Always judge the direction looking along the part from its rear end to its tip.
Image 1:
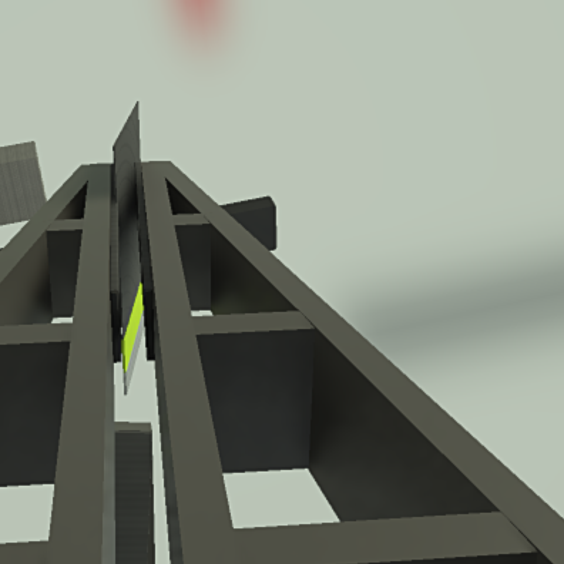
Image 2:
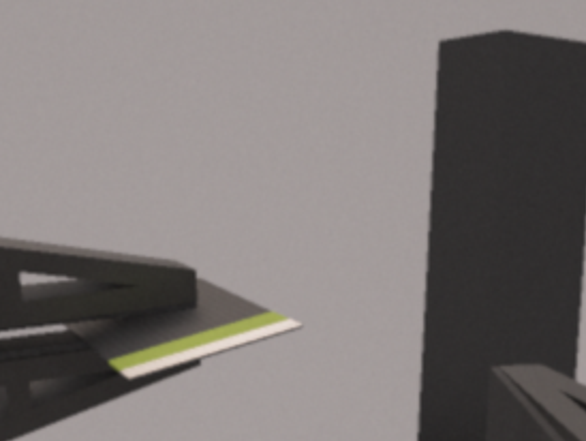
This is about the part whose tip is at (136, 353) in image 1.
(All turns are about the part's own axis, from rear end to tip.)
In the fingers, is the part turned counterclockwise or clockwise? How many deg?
10 degrees clockwise
